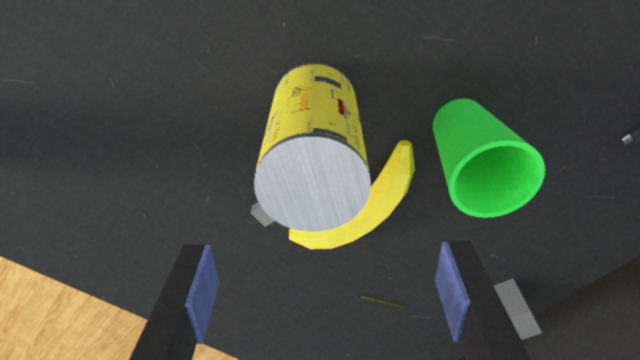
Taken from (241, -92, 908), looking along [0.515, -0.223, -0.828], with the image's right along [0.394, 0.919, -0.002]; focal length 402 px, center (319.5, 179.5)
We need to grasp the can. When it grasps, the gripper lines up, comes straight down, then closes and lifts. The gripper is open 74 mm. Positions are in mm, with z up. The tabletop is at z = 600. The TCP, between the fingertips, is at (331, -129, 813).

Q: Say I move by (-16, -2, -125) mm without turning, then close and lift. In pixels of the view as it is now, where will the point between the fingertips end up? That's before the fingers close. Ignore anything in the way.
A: (310, 85)

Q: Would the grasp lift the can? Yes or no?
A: No

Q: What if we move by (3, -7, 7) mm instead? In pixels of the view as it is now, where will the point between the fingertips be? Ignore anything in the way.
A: (309, 291)

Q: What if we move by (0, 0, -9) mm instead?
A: (326, 244)
